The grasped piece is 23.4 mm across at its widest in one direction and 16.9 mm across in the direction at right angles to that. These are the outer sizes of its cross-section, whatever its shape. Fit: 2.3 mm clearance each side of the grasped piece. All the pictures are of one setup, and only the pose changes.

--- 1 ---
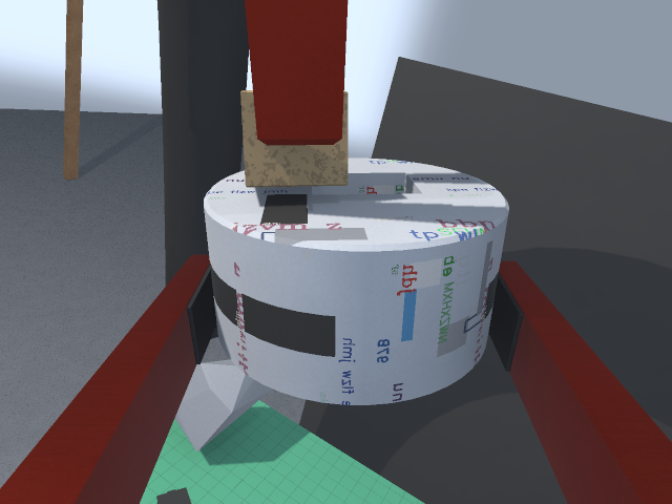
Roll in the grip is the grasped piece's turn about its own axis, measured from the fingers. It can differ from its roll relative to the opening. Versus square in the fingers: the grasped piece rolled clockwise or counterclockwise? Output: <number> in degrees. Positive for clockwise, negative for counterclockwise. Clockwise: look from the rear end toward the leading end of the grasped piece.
-4.2
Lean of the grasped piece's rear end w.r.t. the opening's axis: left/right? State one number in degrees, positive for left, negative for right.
+0.6
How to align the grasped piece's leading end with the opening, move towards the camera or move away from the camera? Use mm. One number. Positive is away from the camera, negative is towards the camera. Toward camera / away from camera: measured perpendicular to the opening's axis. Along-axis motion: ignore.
+11.6
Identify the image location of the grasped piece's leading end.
(295, 182)
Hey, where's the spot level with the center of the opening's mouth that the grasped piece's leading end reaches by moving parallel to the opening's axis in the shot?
(295, 194)
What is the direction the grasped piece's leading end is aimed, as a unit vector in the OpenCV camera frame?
[0.00, 0.97, 0.25]
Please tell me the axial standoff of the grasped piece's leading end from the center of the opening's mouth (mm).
3.1 mm

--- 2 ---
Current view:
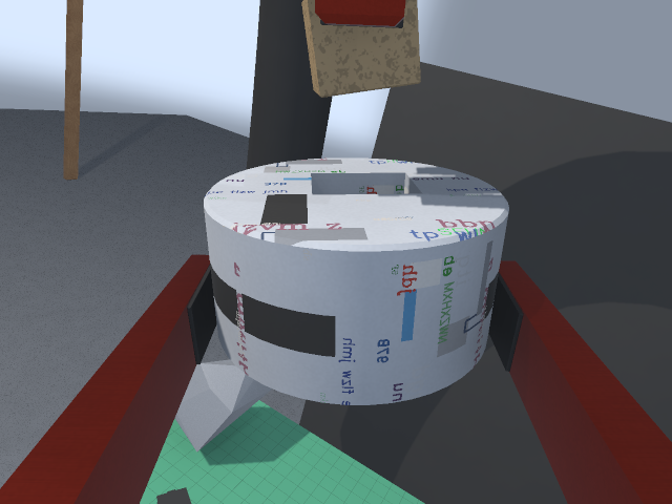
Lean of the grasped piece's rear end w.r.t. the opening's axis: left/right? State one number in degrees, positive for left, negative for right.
+7.4
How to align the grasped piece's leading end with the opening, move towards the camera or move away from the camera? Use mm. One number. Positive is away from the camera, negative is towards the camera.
+3.5
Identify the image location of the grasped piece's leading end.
(364, 87)
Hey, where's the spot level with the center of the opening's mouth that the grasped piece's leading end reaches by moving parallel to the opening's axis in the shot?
(361, 186)
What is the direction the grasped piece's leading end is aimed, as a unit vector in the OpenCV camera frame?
[0.12, 0.90, 0.42]
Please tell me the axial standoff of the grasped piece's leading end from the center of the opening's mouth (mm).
24.7 mm

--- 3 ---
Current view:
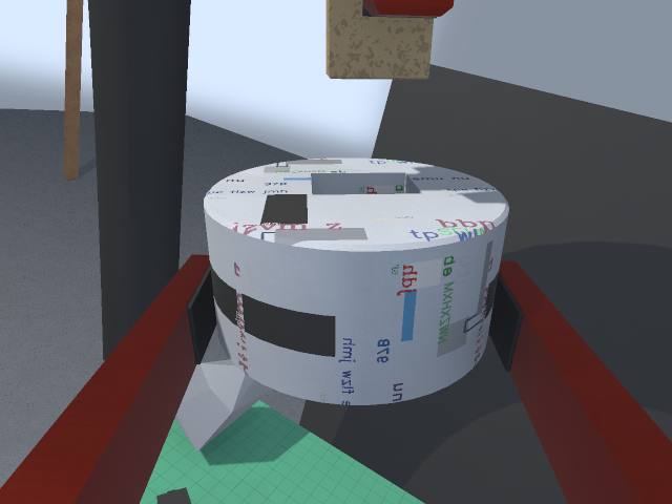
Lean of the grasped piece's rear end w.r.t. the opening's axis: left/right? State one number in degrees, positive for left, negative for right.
0.0
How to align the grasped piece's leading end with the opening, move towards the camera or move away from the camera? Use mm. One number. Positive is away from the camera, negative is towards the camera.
-0.6
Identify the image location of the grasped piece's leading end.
(374, 77)
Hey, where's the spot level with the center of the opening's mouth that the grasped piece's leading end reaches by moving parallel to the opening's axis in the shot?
(370, 182)
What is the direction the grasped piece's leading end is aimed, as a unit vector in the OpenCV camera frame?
[-0.01, 0.92, 0.40]
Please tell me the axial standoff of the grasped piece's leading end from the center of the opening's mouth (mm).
27.0 mm

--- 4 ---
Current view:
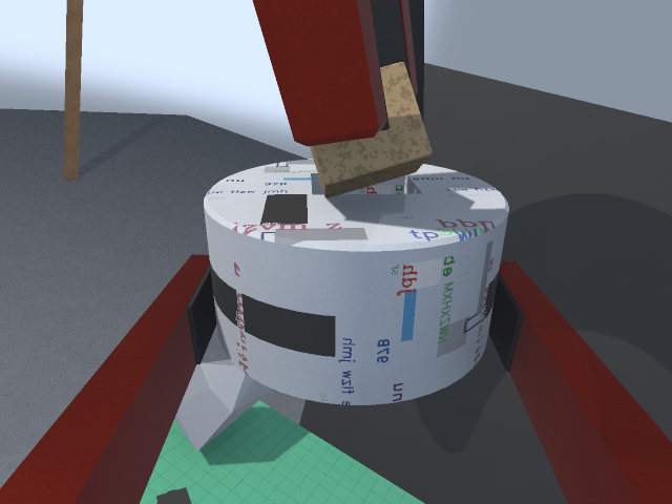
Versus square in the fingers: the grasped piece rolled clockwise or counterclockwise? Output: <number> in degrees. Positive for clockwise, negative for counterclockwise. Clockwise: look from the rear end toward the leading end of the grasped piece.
-31.0
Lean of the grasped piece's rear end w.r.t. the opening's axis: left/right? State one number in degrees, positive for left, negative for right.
+19.1
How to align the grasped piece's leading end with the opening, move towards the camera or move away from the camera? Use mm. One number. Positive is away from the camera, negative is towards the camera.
+20.4
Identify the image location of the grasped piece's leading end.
(375, 178)
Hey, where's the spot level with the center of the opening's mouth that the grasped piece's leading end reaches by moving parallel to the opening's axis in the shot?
(373, 206)
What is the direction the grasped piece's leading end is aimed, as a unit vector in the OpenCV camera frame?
[0.29, 0.96, -0.05]
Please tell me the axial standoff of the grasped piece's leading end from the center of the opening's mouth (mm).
6.7 mm

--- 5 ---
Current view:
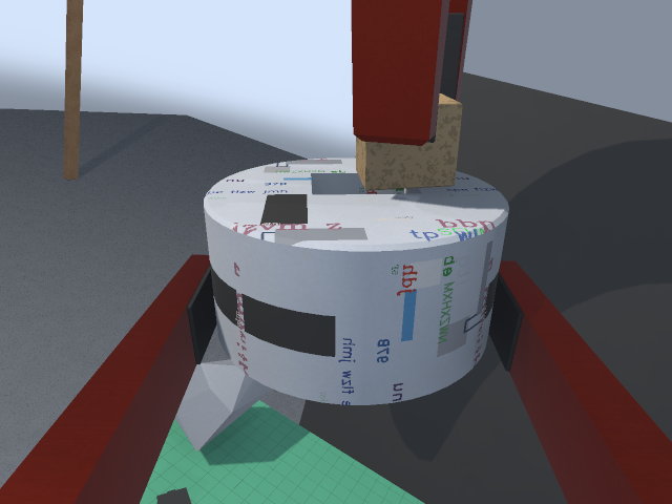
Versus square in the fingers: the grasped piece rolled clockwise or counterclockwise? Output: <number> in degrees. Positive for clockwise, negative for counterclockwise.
-27.7
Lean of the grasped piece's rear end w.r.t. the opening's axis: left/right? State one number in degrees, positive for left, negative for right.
+1.4
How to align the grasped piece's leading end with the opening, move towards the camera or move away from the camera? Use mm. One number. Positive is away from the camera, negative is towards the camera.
-2.2
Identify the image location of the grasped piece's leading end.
(402, 178)
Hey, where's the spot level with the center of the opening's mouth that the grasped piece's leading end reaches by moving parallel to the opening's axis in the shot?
(402, 182)
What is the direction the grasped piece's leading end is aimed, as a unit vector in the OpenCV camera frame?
[0.02, 0.89, 0.46]
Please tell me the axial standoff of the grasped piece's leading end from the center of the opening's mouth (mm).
1.0 mm

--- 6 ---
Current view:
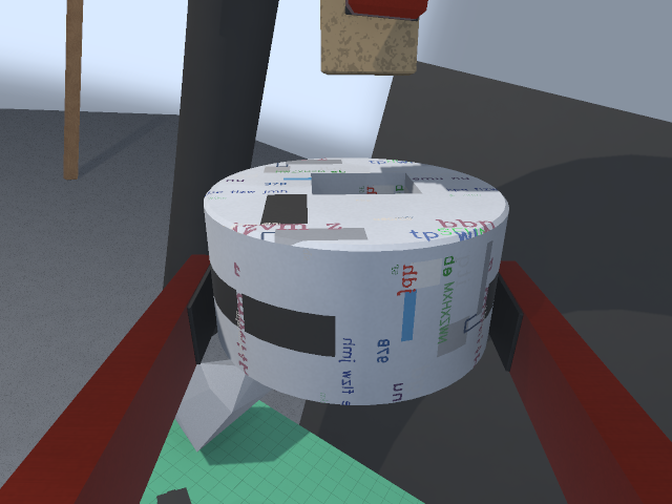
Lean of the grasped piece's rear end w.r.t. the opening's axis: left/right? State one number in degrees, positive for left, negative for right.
+0.3
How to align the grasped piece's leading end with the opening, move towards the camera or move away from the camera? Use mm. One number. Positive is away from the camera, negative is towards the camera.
-7.3
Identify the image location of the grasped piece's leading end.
(368, 74)
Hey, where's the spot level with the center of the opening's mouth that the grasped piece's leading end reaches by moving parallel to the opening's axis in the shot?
(364, 176)
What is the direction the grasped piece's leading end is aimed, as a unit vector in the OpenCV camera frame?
[-0.01, 0.94, 0.33]
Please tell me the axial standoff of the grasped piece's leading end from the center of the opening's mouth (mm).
27.3 mm
